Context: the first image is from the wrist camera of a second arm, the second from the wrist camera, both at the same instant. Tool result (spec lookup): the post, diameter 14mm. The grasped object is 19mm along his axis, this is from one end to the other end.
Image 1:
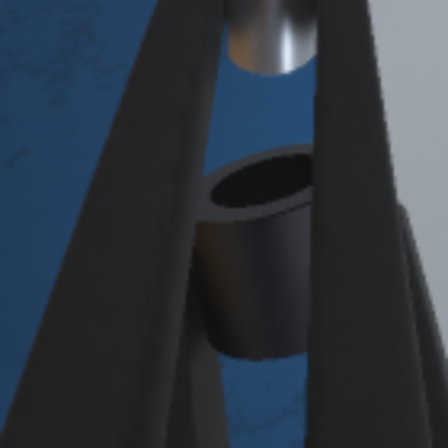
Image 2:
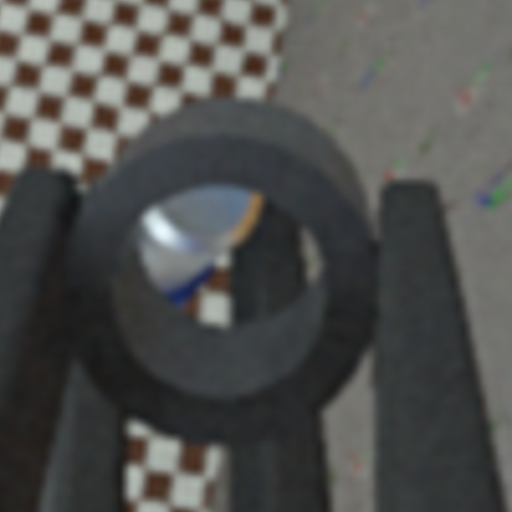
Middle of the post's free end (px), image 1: [271, 51]
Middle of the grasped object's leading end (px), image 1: [268, 179]
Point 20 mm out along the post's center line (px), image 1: [272, 151]
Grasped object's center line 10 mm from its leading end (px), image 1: [282, 244]
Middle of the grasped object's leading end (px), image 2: [233, 233]
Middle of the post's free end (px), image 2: [201, 189]
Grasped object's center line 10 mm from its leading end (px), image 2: [226, 261]
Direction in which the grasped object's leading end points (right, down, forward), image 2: [0.01, -0.08, 1.00]
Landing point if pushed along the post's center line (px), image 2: [201, 260]
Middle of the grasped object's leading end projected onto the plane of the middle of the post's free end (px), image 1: [267, 85]
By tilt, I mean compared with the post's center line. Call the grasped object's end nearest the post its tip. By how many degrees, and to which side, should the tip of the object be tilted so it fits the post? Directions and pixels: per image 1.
12° to the right
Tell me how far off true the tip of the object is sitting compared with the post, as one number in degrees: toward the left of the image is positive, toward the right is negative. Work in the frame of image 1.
12°
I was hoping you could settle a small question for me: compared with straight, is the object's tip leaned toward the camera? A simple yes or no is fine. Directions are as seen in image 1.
No
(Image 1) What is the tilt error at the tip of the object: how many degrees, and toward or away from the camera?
25° away from the camera
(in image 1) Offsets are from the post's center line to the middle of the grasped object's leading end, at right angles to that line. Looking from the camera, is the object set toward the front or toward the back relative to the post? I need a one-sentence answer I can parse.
It is set toward the front.
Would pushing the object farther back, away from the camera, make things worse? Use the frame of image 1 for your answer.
No
